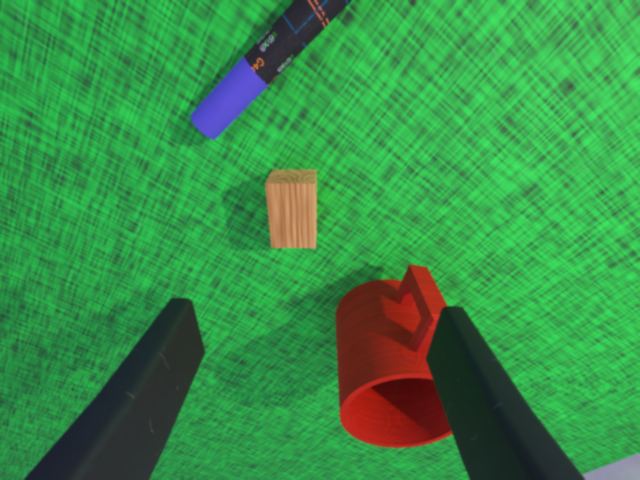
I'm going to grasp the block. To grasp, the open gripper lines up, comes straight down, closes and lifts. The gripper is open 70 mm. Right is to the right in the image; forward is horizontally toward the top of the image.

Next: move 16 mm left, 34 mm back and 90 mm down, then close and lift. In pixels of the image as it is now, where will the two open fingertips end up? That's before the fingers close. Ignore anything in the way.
[238, 256] and [349, 260]

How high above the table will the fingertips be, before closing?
18 mm

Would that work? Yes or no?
No

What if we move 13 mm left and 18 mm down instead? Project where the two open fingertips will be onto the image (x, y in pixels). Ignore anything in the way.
[182, 288] and [380, 294]

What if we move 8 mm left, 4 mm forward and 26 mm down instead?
[201, 267] and [389, 272]
